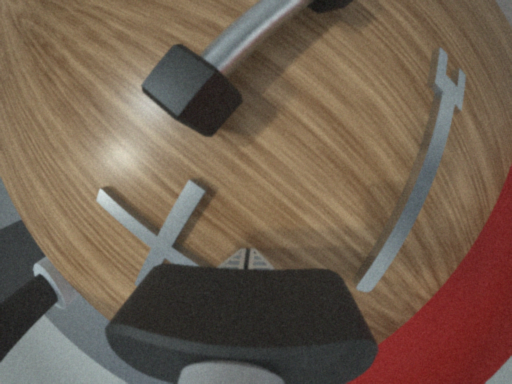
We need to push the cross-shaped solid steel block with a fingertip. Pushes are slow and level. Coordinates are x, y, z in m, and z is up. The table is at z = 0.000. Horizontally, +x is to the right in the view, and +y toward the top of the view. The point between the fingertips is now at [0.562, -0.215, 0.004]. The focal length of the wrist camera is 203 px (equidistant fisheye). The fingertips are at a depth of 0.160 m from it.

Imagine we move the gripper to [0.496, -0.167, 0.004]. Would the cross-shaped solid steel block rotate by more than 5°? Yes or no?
Yes

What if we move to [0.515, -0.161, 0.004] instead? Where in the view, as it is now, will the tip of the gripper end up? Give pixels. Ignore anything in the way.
[185, 188]

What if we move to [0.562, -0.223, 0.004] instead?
[248, 261]
